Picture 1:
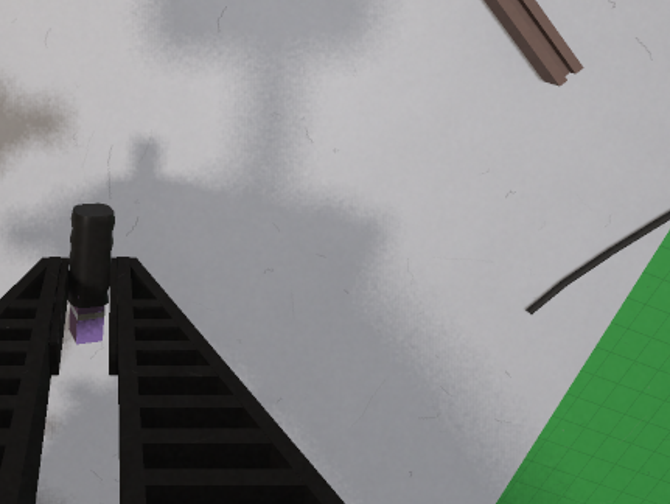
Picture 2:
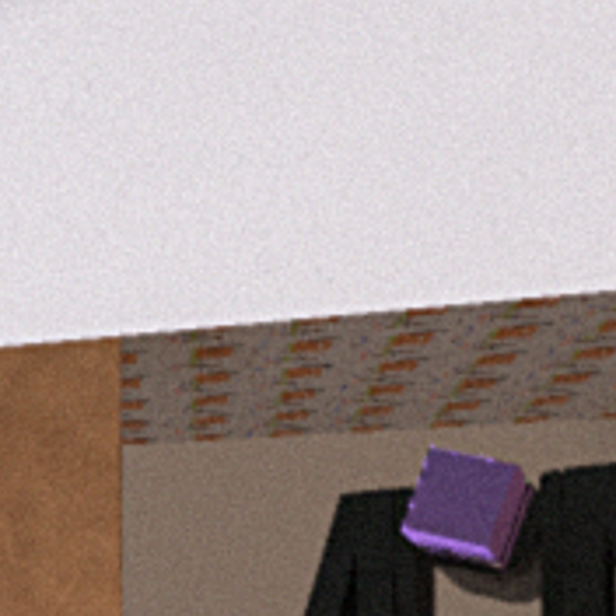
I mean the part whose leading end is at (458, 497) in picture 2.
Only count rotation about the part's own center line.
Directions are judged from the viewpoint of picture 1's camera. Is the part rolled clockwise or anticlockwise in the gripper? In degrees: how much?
18.7° anticlockwise

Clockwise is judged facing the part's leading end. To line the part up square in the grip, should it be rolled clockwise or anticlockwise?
anticlockwise
